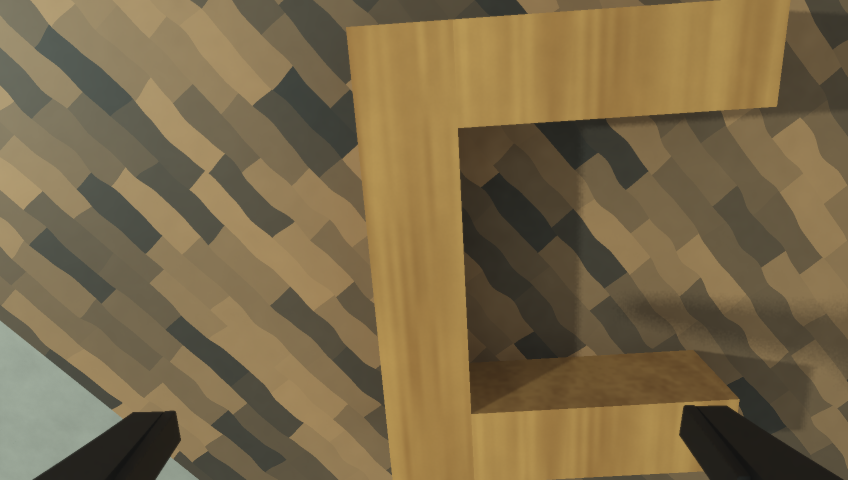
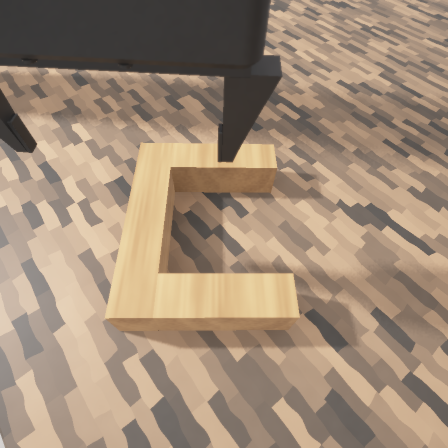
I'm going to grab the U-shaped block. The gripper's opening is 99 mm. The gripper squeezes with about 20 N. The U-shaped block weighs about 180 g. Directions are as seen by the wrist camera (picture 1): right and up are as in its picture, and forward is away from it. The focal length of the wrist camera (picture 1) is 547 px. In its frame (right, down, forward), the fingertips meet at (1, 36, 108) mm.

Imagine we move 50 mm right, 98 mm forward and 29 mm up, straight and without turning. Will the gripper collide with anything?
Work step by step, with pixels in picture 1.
Path of the gripper's tip: (429, 422) to (560, 257)
Height above the table: 94 mm to -8 mm
After 75 mm, a finger hits the U-shaped block at (373, 291).
Answer: Yes
